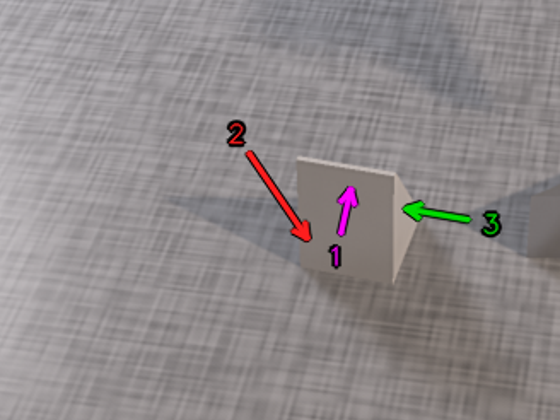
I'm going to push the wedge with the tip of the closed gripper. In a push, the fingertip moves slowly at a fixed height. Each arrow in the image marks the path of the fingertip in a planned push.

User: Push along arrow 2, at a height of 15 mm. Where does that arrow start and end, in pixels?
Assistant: From (249, 153) to (307, 238)

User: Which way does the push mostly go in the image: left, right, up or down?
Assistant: down

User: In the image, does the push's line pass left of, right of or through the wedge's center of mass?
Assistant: Left of it

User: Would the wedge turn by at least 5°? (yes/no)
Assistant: yes
